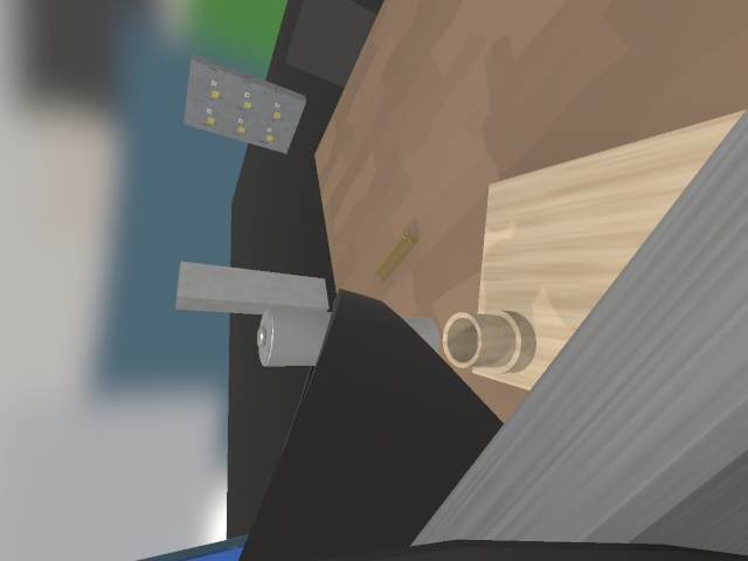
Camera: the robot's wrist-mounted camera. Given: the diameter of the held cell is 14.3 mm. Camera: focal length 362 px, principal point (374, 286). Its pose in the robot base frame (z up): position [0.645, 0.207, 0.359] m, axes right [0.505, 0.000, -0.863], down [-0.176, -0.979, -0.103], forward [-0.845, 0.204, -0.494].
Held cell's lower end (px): (426, 340)
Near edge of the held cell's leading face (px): (440, 340)
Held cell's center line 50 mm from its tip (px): (264, 337)
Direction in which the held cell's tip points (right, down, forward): [0.87, 0.09, 0.48]
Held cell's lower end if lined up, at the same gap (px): (424, 338)
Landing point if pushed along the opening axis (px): (462, 341)
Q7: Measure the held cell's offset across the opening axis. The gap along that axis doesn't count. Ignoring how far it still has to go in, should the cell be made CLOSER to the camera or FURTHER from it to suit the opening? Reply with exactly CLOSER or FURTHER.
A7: FURTHER
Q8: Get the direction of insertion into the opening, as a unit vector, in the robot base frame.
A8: [0.00, 0.00, -1.00]
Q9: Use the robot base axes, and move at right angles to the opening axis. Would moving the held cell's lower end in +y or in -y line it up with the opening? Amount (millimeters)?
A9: +y, 1 mm
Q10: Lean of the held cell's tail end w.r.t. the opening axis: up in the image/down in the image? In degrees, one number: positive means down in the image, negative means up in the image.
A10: 0.8
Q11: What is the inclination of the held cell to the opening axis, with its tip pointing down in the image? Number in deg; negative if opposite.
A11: -0.8
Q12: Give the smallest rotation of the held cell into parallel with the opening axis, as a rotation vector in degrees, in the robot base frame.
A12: [-1, 1, 0]
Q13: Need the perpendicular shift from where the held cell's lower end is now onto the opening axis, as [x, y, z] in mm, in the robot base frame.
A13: [-0.9, 0.6, 0.0]
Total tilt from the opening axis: 1.3°
